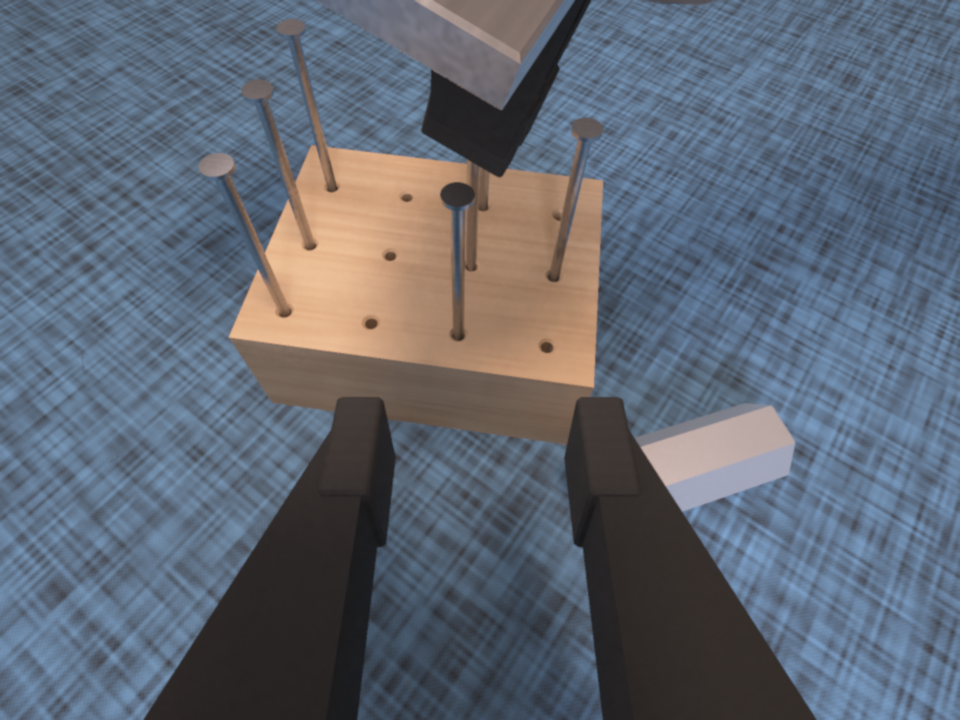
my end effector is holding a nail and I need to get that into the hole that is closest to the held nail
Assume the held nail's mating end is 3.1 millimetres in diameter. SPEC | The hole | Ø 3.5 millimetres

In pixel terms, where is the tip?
[470, 271]
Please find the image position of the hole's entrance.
[471, 265]
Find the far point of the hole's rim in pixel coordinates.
[471, 260]
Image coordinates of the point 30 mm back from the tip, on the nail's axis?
[472, 193]
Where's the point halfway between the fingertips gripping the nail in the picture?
[477, 131]
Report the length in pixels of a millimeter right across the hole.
3.4
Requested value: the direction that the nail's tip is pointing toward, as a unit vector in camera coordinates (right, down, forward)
[-0.03, 0.50, 0.87]
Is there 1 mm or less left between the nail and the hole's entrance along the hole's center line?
yes
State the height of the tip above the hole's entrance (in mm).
0.2 mm
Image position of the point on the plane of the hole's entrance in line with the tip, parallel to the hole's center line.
[470, 271]
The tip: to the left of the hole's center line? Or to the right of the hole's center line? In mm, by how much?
left, 0.2 mm
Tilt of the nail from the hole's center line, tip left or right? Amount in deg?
0°
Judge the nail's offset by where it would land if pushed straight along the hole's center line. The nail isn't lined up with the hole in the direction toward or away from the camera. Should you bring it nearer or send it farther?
Farther
